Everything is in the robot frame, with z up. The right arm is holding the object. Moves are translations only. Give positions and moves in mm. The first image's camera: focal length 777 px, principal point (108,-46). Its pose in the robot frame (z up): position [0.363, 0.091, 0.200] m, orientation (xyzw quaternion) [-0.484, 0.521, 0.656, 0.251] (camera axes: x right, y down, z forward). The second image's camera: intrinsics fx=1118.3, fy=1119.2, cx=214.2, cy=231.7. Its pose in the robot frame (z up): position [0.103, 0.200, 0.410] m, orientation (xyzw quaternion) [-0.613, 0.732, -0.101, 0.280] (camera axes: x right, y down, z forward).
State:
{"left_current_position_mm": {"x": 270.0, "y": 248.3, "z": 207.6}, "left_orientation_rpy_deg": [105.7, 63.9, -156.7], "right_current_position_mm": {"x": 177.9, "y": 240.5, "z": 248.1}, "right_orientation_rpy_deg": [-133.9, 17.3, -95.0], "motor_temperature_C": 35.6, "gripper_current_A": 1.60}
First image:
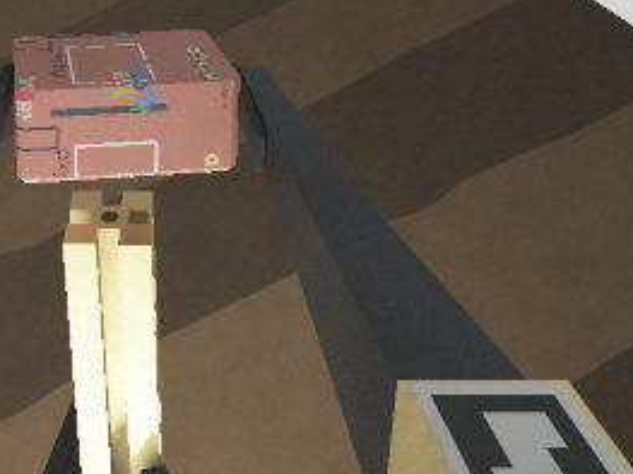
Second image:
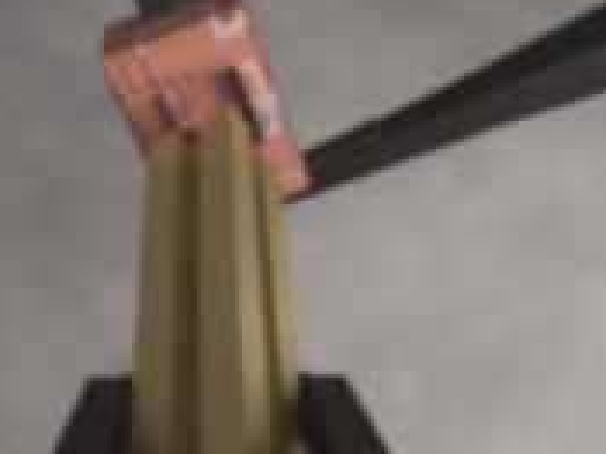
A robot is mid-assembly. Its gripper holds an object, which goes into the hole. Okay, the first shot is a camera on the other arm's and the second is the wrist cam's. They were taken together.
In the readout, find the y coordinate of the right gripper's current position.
240.5 mm

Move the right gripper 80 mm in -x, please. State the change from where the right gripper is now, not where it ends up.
{"x": -80.0, "y": 0.0, "z": 0.0}

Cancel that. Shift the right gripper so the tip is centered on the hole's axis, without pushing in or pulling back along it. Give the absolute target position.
{"x": 177.9, "y": 240.3, "z": 248.1}
